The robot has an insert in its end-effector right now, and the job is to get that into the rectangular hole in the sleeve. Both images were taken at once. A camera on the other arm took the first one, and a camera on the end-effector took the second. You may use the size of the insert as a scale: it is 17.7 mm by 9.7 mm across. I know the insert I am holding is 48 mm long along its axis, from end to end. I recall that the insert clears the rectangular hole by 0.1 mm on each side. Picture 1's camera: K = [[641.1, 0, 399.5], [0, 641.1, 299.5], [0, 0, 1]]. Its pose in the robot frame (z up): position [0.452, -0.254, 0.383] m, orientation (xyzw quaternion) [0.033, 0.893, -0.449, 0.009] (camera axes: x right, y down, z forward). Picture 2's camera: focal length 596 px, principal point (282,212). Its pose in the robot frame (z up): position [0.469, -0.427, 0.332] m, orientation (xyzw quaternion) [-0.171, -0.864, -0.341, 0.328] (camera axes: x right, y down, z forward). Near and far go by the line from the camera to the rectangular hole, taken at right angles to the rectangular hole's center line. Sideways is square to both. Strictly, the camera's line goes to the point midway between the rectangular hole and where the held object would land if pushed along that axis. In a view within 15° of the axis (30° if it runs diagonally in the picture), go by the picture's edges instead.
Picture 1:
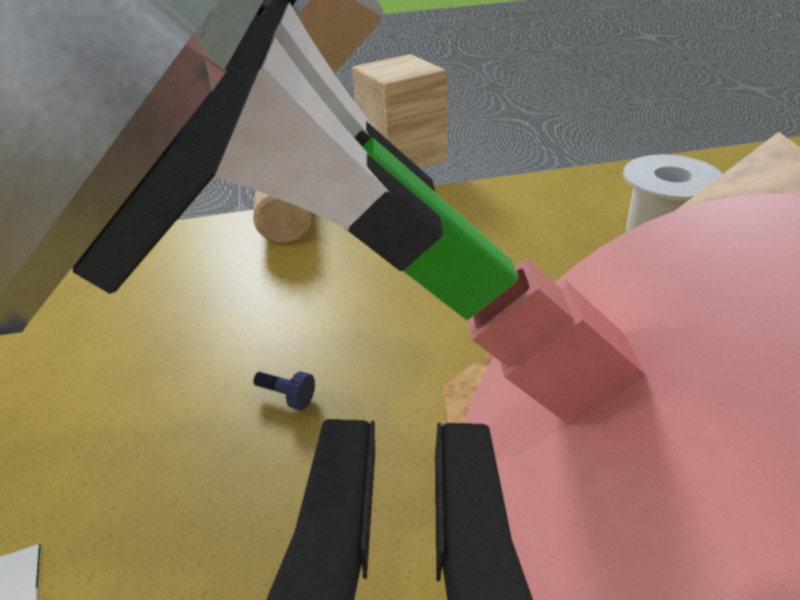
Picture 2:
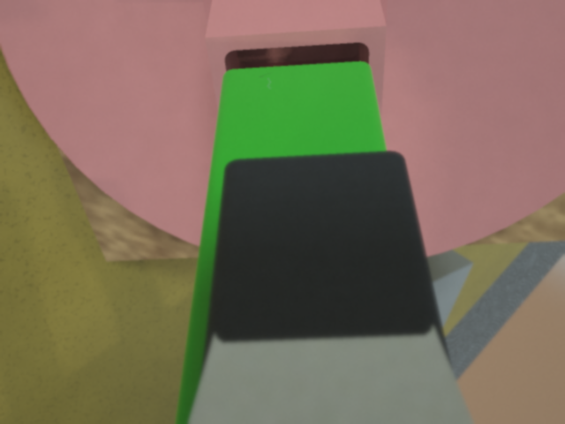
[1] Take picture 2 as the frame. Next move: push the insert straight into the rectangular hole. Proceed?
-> Yes. It's lined up and straight, so guide it straight in.
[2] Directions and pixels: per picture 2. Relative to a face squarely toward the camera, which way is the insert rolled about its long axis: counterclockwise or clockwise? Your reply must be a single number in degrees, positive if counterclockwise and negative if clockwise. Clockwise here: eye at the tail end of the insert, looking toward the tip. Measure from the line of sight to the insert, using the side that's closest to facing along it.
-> +2
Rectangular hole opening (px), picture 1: (499,298)
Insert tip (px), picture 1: (488,290)
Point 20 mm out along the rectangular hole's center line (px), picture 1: (446,254)
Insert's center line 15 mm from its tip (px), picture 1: (448,256)
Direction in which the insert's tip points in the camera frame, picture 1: [0.72, 0.54, 0.44]
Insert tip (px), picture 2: (298,100)
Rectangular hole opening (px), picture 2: (298,81)
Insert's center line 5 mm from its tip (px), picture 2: (298,124)
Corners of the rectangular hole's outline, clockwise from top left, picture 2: (222,50), (369,41), (367,109), (233,117)
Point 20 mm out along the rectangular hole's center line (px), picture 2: (300,187)
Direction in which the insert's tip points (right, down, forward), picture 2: [0.00, -0.70, 0.71]
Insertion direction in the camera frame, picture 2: [0.00, -0.70, 0.71]
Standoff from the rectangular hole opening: 4 mm
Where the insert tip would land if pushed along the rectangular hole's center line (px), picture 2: (297,81)
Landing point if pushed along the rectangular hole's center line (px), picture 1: (499,298)
